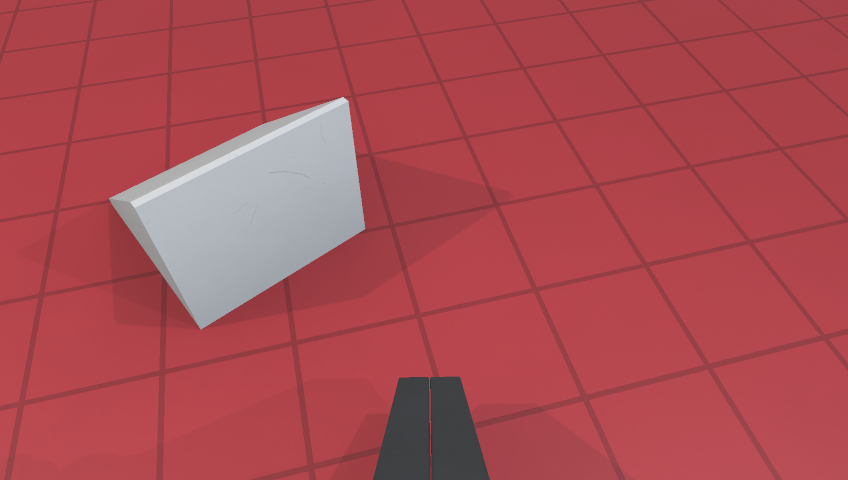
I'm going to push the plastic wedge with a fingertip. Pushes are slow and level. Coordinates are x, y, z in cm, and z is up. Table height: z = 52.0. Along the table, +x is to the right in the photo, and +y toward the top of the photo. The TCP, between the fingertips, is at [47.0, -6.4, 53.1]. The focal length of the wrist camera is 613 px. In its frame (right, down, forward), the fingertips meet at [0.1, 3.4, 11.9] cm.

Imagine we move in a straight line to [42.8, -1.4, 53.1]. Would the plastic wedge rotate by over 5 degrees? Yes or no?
No
